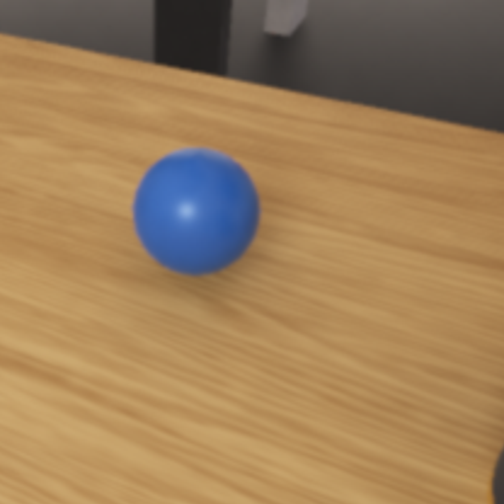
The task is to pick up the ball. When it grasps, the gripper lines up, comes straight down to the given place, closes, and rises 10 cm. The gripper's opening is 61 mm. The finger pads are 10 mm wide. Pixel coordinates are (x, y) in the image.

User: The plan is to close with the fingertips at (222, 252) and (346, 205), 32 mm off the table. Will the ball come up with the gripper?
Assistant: No
